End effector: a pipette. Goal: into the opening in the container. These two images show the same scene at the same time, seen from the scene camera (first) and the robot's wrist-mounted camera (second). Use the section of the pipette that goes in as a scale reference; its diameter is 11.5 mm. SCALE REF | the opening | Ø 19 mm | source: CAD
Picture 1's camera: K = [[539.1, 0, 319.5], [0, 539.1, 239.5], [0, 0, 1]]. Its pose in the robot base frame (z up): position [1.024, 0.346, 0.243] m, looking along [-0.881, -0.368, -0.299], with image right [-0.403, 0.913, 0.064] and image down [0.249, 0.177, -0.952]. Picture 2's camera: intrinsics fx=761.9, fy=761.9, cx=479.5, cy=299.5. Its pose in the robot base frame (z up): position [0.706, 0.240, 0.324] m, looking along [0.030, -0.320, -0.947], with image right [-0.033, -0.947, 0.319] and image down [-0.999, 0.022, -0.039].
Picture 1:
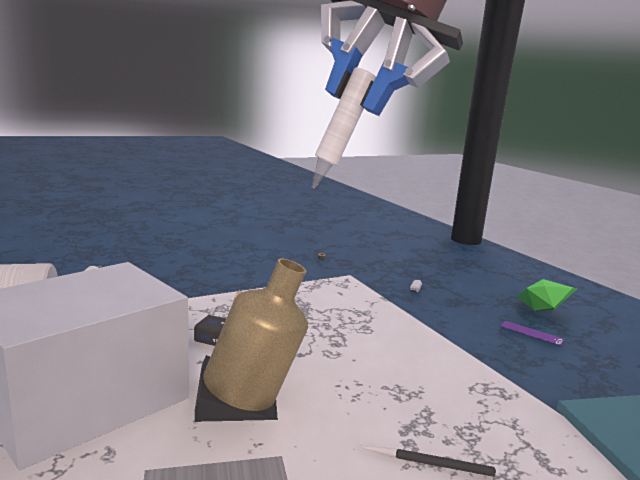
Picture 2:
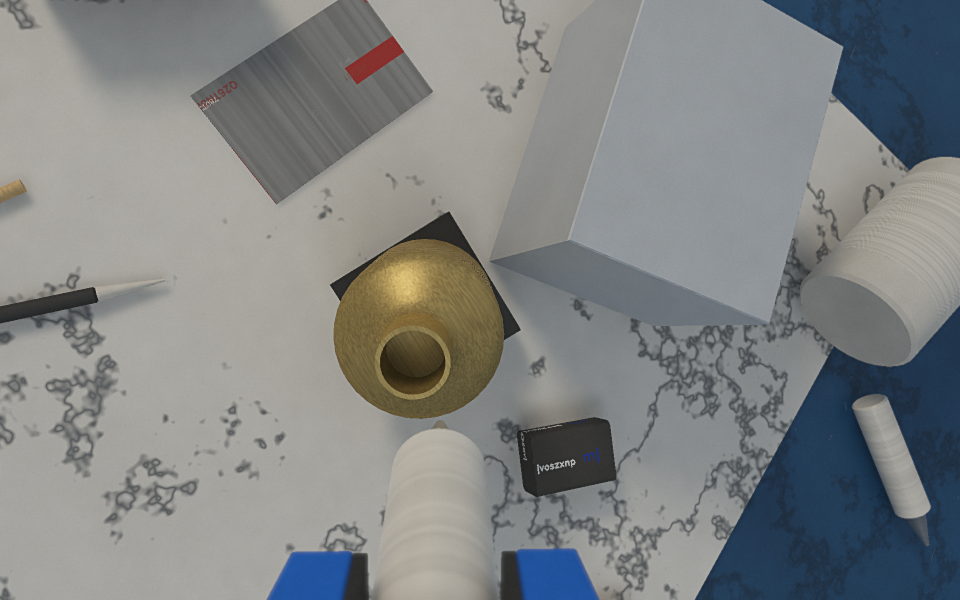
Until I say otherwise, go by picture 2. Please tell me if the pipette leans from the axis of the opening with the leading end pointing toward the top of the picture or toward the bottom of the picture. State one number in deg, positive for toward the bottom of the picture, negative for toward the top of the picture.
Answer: -6

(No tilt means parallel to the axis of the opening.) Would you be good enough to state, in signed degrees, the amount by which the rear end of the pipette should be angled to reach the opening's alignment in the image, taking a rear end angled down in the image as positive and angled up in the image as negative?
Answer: -6°

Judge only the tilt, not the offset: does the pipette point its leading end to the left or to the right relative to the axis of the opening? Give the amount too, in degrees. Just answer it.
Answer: 0°

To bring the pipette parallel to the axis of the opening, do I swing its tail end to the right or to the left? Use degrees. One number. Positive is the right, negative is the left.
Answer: 0

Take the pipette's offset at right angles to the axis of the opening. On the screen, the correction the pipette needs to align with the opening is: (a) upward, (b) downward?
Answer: (a) upward

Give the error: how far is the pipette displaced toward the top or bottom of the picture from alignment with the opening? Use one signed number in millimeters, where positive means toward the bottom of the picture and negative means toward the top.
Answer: +0.7 mm
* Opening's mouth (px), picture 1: (292, 265)
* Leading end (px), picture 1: (313, 188)
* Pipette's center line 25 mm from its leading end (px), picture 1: (328, 155)
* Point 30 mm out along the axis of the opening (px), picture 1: (308, 228)
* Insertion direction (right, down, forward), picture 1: [-0.39, 0.89, 0.23]
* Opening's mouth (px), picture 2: (412, 362)
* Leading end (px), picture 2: (440, 425)
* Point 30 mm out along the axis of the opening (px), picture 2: (406, 389)
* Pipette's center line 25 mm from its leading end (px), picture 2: (438, 479)
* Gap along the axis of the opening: 57.0 mm
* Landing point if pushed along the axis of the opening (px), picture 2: (443, 365)
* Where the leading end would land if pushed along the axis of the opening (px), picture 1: (282, 259)
